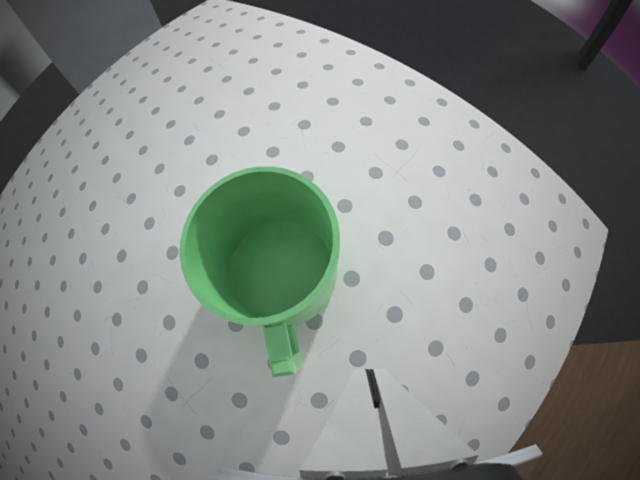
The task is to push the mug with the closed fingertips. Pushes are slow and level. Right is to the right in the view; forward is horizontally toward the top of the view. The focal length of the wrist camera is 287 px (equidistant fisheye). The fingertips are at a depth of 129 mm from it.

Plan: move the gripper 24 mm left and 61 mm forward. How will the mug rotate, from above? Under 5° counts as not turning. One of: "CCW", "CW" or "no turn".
CCW

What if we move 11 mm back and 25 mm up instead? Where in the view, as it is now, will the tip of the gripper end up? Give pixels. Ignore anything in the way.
(376, 405)

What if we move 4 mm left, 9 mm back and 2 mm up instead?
(361, 390)

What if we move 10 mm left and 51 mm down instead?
(343, 362)

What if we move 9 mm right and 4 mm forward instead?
(387, 362)

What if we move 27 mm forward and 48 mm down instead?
(358, 321)

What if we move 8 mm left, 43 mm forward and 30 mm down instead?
(347, 295)

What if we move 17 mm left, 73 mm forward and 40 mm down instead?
(332, 251)
